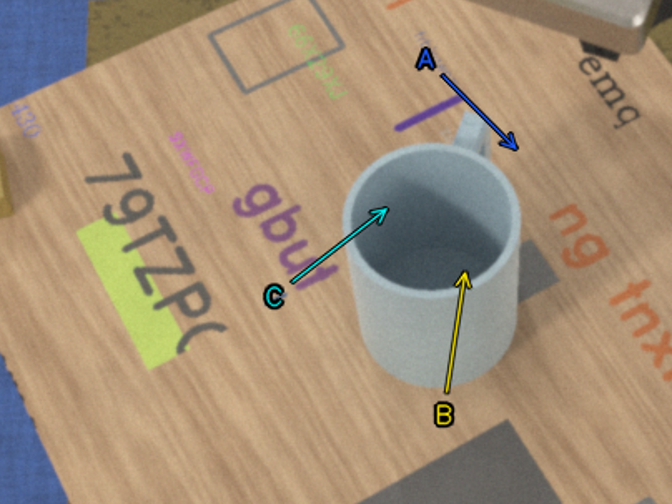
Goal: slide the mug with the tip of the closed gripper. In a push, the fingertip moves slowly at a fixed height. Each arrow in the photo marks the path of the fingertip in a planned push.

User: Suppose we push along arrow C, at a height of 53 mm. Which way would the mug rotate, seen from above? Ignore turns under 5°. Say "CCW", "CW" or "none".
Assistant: CW
